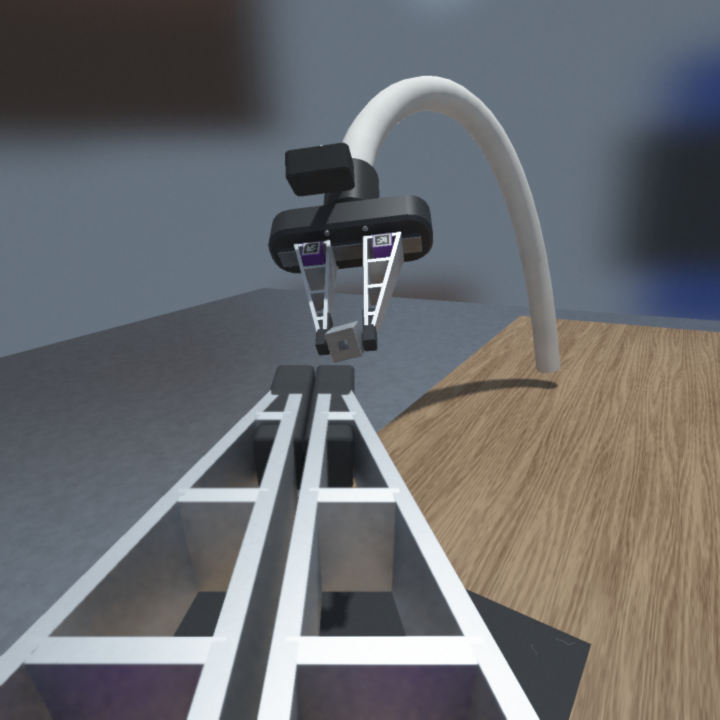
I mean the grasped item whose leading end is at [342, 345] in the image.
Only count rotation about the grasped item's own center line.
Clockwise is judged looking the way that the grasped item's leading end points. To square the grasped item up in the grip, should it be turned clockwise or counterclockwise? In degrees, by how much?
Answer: 11° counterclockwise
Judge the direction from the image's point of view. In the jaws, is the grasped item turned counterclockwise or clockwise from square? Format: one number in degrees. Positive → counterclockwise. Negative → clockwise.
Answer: 11
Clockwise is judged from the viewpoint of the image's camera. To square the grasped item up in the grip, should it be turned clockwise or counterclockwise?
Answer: clockwise
